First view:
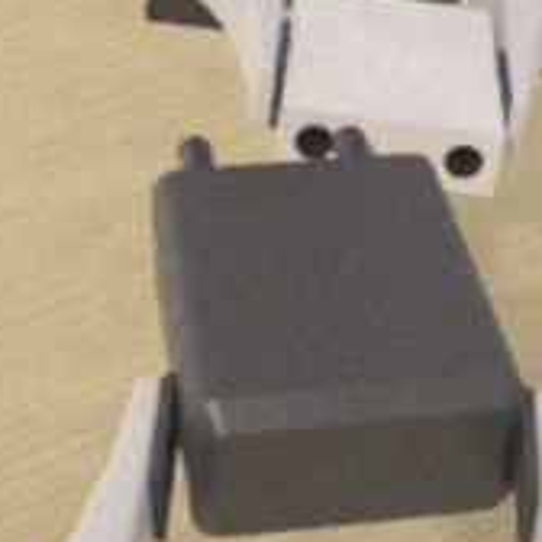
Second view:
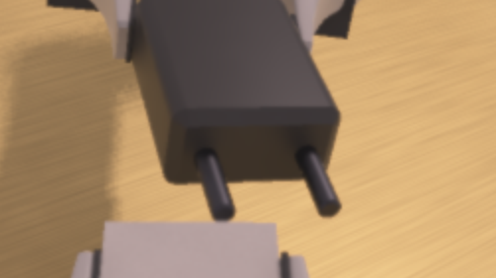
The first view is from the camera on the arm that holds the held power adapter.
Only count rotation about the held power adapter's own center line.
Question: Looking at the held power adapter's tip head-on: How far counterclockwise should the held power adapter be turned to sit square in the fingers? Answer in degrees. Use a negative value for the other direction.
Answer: -0.1

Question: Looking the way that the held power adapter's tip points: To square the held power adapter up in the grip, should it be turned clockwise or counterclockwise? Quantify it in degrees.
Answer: 0.1° counterclockwise
